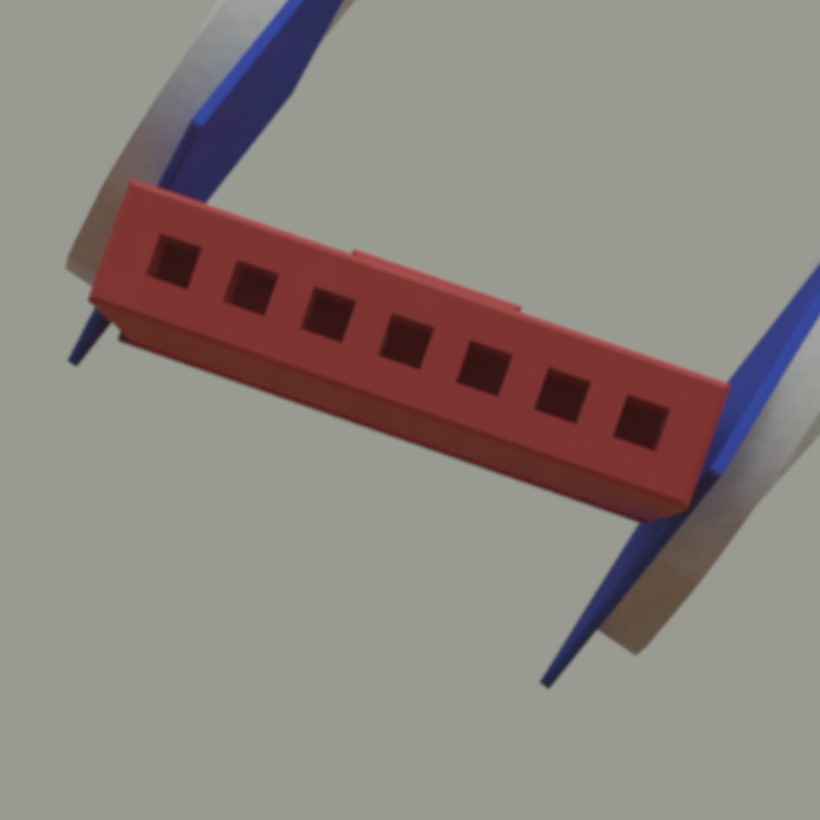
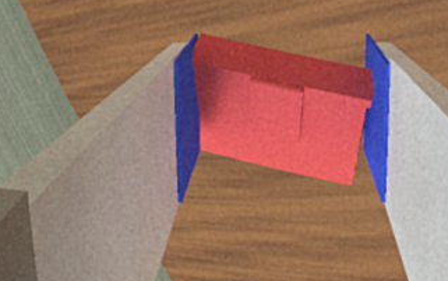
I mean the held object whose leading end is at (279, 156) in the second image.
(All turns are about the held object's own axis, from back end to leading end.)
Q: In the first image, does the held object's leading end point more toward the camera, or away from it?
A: toward
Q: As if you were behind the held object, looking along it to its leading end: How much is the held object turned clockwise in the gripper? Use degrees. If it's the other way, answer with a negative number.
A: +15
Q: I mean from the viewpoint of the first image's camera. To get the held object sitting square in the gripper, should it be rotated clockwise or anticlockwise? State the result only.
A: clockwise
